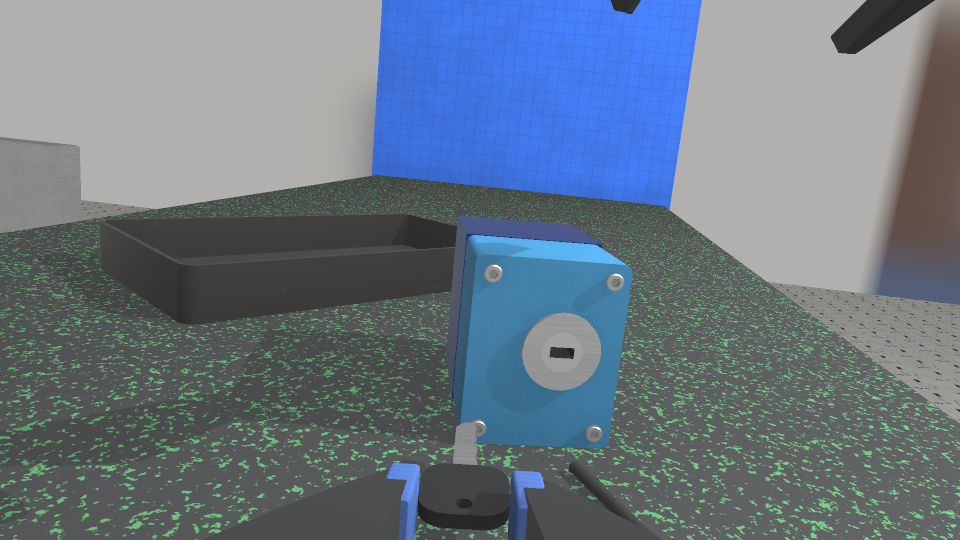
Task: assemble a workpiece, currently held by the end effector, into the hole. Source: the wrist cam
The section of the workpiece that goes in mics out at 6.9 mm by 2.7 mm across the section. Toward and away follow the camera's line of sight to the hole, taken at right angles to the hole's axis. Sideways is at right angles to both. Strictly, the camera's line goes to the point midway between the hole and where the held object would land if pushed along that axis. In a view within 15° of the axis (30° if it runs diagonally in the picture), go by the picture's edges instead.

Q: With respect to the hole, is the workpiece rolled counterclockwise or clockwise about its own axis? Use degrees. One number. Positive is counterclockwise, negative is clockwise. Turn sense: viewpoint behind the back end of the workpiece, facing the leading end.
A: 2
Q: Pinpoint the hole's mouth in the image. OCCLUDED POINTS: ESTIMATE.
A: [562, 352]
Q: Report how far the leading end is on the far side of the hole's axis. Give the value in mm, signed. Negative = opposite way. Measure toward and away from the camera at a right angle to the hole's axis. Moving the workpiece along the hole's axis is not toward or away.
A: 6
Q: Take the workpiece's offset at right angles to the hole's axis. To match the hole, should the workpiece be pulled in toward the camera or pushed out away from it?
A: Pulled in
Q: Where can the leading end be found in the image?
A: [468, 426]
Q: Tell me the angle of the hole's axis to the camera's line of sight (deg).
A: 23°
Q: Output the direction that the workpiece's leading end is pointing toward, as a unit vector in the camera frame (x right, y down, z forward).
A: [0.01, -0.23, 0.97]
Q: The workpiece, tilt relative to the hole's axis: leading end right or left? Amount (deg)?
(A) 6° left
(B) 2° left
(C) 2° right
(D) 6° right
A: D
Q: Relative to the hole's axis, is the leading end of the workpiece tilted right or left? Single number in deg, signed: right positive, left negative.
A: 6
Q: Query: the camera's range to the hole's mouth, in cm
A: 20.7 cm
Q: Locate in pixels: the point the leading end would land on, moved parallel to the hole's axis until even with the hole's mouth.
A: [465, 408]
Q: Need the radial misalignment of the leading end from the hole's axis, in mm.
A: 35 mm
